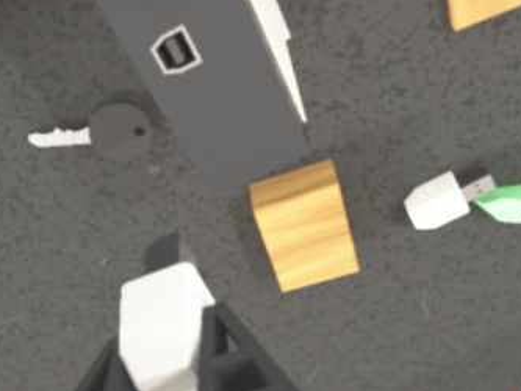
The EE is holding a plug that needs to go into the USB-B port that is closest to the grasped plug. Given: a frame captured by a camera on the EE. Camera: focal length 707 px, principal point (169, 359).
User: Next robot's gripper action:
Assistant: Twist the plug 3° counterclockwise, as seen from its rear end. Move the plug 3.0 mm right and 3.6 mm closer to the camera. Then push it straight in.

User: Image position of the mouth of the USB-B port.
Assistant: (175, 52)

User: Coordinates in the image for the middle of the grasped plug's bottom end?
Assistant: (169, 251)

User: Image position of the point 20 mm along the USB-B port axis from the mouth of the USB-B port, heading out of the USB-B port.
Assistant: (177, 96)

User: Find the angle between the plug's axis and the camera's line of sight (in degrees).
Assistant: 42°

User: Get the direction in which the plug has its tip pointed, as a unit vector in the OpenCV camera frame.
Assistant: [-0.02, -0.77, 0.64]

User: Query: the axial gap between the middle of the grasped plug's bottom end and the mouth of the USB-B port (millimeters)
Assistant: 67.4 mm

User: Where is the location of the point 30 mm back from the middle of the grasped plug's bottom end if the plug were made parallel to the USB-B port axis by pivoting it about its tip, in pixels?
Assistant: (173, 379)

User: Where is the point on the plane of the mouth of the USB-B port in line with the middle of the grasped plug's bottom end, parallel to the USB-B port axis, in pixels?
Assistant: (163, 67)
